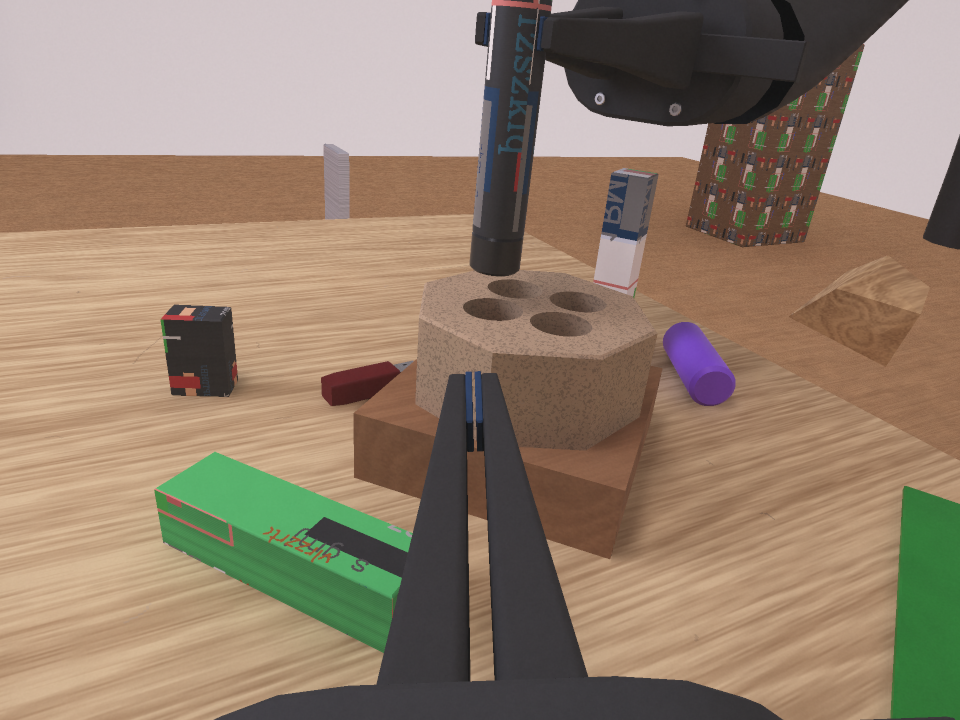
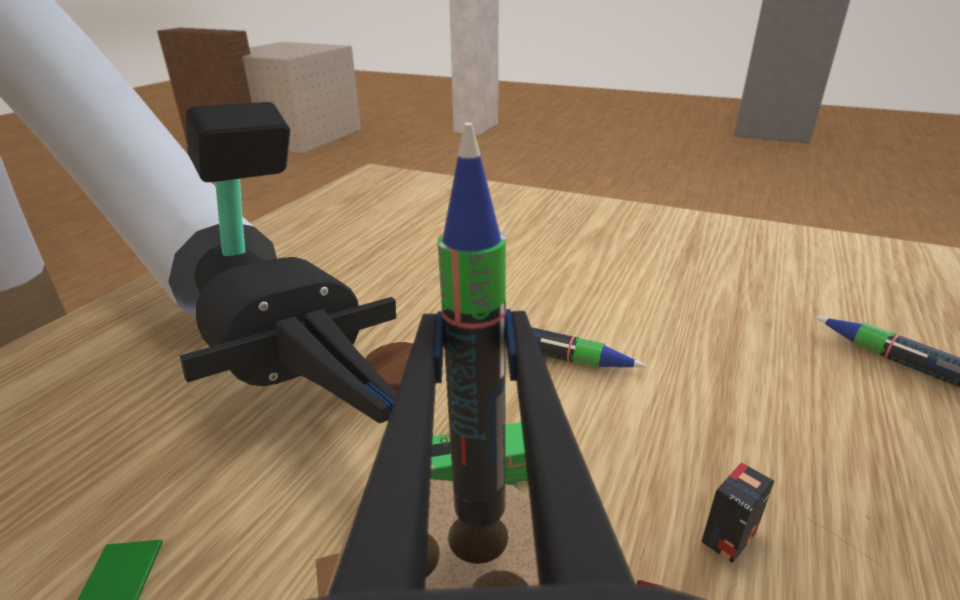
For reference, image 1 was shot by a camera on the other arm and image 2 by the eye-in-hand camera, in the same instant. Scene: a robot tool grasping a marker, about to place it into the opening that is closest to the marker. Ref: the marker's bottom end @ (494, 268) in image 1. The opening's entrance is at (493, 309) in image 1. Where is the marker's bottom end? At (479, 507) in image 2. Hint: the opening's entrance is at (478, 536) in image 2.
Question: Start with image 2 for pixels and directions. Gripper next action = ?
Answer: It's lined up and straight, so push it straight in.
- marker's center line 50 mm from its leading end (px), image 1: (510, 115)
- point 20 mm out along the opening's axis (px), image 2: (477, 497)
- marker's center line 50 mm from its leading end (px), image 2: (476, 394)
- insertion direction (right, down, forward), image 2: [0.01, 0.86, 0.51]
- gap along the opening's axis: 14.8 mm
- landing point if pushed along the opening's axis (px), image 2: (480, 535)
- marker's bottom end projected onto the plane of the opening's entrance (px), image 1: (490, 308)
